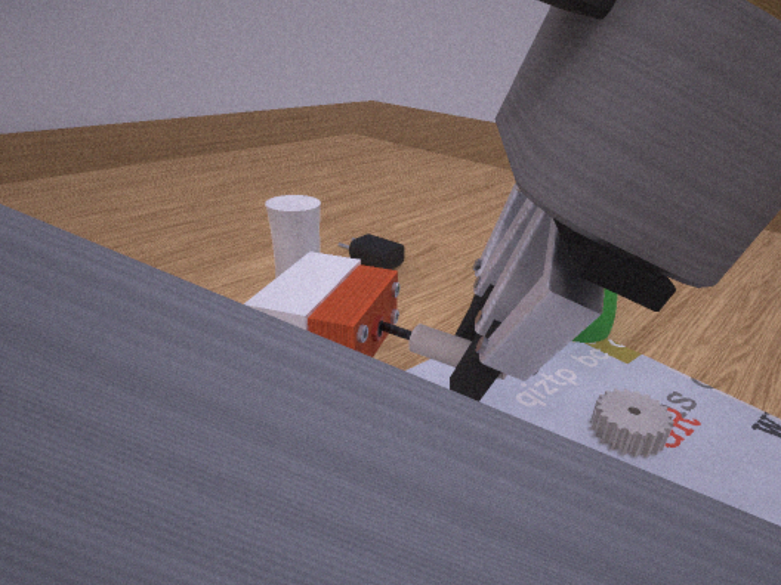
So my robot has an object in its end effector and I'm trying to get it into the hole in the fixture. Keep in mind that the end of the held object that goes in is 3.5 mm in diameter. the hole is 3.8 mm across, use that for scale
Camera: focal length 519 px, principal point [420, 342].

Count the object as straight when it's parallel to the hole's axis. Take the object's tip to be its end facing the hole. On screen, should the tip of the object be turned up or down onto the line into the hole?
down
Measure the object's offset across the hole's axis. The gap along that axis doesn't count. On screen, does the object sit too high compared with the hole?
Yes
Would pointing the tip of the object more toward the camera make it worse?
No
